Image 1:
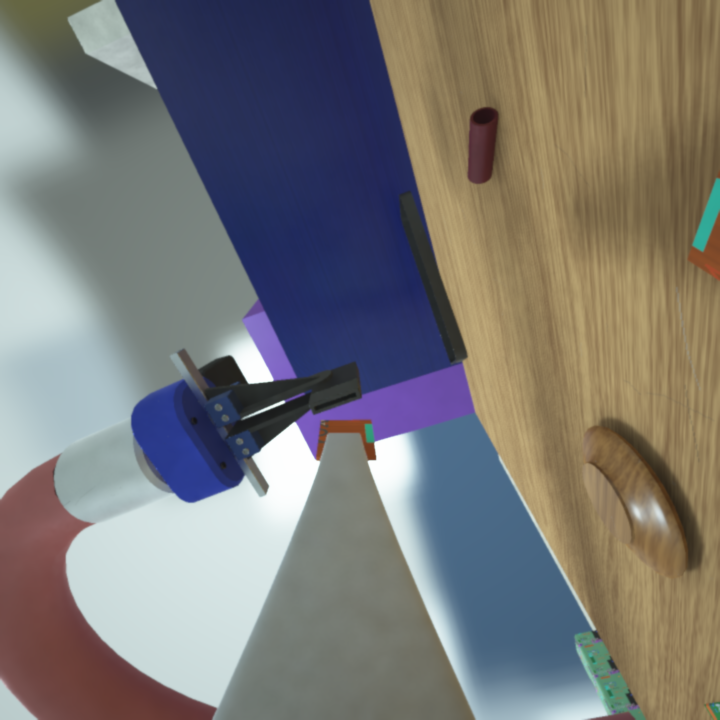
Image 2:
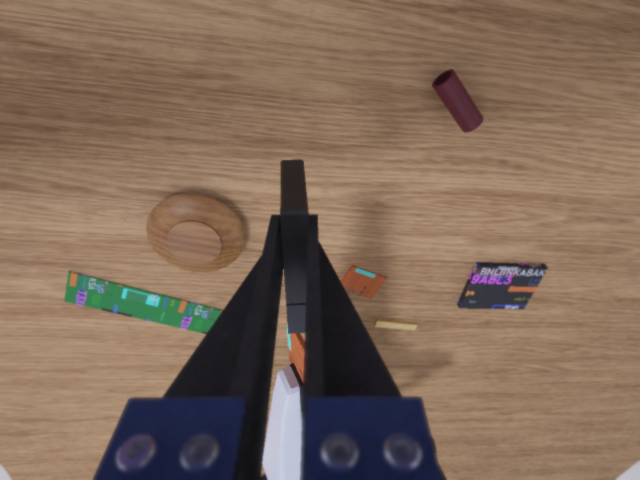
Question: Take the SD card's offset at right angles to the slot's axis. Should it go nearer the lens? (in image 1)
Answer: No

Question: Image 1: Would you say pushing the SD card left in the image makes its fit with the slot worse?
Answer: No

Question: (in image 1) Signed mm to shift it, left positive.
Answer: 5.7 mm

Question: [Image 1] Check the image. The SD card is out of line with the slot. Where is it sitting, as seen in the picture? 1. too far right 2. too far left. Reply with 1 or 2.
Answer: 1

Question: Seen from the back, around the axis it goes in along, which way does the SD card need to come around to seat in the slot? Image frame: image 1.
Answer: Counterclockwise

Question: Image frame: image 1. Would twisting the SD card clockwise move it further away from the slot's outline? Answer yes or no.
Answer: Yes

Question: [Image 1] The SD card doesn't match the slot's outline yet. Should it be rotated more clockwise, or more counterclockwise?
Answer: It should be rotated more counterclockwise.
